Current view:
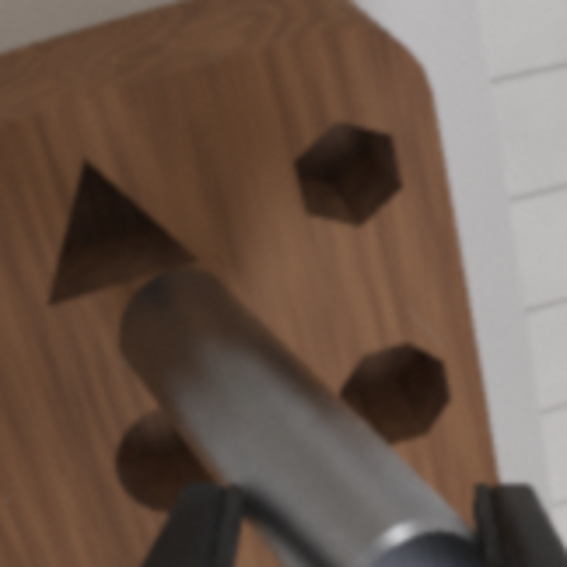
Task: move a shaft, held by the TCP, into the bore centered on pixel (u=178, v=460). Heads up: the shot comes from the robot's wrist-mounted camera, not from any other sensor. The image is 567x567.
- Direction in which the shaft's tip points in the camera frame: [-0.44, -0.50, 0.74]
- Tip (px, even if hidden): [176, 324]
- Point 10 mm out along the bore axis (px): [186, 495]
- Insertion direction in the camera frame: [-0.23, -0.54, 0.81]
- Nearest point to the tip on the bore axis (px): [184, 484]
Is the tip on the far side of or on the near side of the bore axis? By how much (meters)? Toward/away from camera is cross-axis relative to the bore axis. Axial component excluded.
Near side, 0.0251 m
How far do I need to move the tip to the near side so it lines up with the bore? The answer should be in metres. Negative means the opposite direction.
-0.0251
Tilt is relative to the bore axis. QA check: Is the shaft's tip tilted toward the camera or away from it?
The tip is tilted 2° toward the camera.
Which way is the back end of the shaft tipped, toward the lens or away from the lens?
Away from the lens
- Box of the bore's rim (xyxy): [115, 403, 240, 513]
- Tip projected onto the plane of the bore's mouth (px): [170, 303]
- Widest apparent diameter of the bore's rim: 127 px
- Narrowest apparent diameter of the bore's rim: 108 px
